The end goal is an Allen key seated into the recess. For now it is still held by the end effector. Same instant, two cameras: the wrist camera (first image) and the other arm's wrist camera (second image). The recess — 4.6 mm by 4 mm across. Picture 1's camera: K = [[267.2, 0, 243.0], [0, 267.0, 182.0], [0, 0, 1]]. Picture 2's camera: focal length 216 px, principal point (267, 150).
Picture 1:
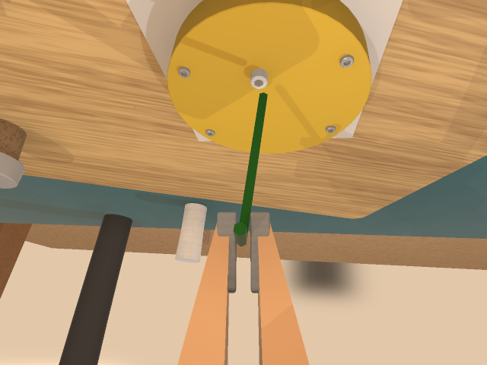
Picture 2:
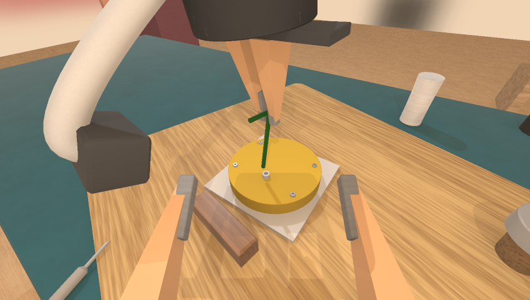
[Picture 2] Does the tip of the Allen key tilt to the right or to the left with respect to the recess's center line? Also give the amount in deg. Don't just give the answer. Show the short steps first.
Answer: Tip at (263, 167)
50 mm back along its center line: (267, 126)
If it were straight, that would be at (261, 126)
The difference has a component of 6.6 px to the right
At about 1.16 px/mm, that's 6.6 / 1.16 = 5.7 mm
Its rear end leans asin(5.7 / 50) = 7° that way, so its tip points to the left
=> 7° left
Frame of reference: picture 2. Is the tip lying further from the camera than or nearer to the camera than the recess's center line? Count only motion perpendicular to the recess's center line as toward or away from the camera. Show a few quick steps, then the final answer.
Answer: Picture 2: tip at (263, 167), recess at (266, 173)
Picture 1: tip at (263, 95), recess at (258, 83)
Let g be the gap along the axis, d the offset away from picture 2's camera, and s the offset to the right in picture 2
s ≈ -2.7 mm
In picture 2 it looks 6.3 mm out along the axis: 0.69 g + 0.73 d + 0.01 s = 6.3
In picture 1 it looks 2.5 mm across the axis (right is positive): 0.71 d - 0.7 s = 2.5
Solving: g = 8.3 mm, d = 0.9 mm
=> Further
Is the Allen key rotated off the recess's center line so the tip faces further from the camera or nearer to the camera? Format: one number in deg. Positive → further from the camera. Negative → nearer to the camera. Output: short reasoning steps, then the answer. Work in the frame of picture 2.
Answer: Tip at (263, 167)
50 mm back along its center line: (267, 126)
If it were straight, that would be at (261, 126)
The difference has a component of 0.3 px further from the camera
At about 0.66 px/mm, that's 0.3 / 0.66 = 0.5 mm
Its rear end leans asin(0.5 / 50) = 1° that way, so its tip points nearer to the camera
=> -1
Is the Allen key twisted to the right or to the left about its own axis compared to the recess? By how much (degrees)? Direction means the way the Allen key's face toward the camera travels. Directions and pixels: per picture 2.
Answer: Hard to tell from this view: probably between 13° left and 17° right. A closer look or another angle would help.
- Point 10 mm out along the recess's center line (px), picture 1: (257, 99)
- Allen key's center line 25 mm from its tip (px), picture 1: (256, 144)
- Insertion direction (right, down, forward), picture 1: [0.07, -0.90, 0.43]
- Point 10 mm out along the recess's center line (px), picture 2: (265, 166)
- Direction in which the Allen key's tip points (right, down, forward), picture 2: [-0.09, 0.76, 0.64]
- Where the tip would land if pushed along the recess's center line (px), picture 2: (263, 172)
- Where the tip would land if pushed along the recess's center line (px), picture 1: (264, 81)
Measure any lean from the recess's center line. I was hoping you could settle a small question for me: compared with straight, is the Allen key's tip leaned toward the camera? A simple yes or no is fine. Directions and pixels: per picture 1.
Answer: Yes
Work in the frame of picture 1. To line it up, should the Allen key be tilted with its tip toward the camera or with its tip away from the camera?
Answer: Tilt it 5° with its tip away from the camera.
